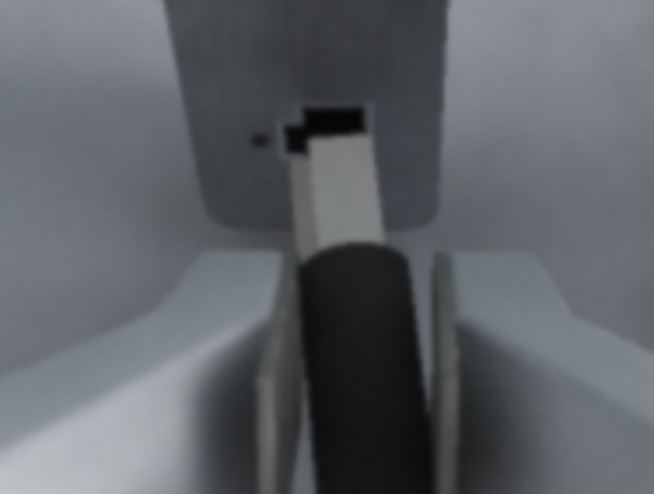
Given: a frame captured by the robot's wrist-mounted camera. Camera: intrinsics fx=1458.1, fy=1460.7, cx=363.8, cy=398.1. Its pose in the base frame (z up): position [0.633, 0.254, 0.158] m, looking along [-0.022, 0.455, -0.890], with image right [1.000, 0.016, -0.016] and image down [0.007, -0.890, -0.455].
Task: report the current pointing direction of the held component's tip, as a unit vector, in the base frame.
[-0.11, 0.99, 0.00]
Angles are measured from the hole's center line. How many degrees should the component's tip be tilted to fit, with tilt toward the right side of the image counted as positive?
6°
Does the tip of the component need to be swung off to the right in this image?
Yes.
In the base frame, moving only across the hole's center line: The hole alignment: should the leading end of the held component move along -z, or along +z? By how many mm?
4 mm -z
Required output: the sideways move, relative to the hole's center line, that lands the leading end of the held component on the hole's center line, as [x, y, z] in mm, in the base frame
[-0.9, 0.0, -3.9]
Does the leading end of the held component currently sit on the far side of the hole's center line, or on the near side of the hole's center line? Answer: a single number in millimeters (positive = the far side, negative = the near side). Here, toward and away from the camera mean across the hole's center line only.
-4
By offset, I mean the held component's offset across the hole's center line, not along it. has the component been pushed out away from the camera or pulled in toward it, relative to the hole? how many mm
pulled in toward the camera, 4 mm
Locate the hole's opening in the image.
x=335, y=139
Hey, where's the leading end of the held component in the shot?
x=341, y=168
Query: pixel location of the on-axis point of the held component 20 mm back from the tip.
x=358, y=328
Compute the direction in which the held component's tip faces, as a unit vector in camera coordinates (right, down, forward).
[-0.09, -0.89, 0.45]
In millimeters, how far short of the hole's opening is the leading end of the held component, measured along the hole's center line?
7 mm
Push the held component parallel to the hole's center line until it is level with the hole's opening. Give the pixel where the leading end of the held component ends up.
x=342, y=118
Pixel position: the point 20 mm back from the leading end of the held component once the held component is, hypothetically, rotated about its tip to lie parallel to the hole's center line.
x=336, y=329
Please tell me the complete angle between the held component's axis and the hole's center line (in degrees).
6
